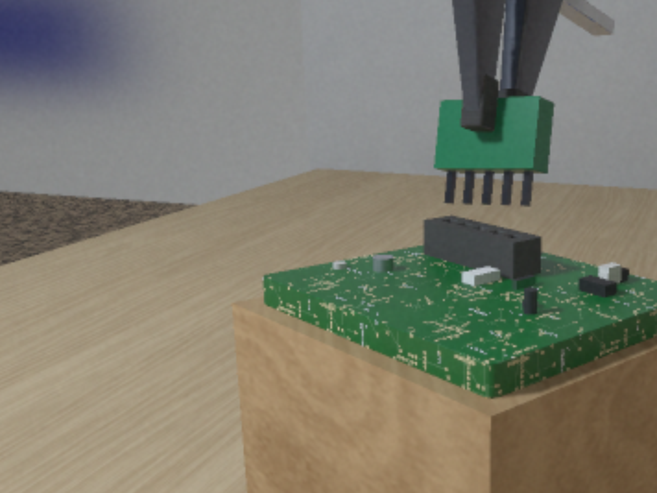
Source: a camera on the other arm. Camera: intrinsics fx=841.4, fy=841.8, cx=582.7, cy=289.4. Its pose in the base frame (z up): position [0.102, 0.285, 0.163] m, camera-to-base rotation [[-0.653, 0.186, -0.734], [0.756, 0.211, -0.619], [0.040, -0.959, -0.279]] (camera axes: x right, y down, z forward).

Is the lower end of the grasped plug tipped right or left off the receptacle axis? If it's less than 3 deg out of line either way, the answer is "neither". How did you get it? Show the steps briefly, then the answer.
Lower end at (486, 204)
20 mm back along its center line: (491, 145)
If it were straight, that would be at (486, 144)
The difference has a component of 5.4 px right
At about 3.01 px/mm, that's 5.4 / 3.01 = 1.8 mm
Its upper end leans asin(1.8 / 20) = 5° that way, so its lower end points left
Answer: left
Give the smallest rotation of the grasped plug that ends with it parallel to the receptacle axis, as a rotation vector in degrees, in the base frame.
[-8, 15, 0]
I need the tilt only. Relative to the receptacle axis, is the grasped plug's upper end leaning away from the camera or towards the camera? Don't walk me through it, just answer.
away
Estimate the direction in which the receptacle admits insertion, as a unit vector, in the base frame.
[0.00, 0.00, -1.00]
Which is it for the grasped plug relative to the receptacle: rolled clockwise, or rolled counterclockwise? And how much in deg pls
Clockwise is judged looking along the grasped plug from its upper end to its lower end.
counterclockwise, 9 deg
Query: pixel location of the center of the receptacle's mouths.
(480, 228)
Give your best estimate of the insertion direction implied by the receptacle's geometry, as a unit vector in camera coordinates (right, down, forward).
[-0.04, 0.96, 0.28]
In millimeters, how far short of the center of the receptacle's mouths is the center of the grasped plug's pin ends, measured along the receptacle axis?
8.5 mm
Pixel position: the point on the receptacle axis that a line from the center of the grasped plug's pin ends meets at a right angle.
(480, 203)
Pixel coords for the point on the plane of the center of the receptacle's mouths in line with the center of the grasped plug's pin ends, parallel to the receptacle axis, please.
(485, 229)
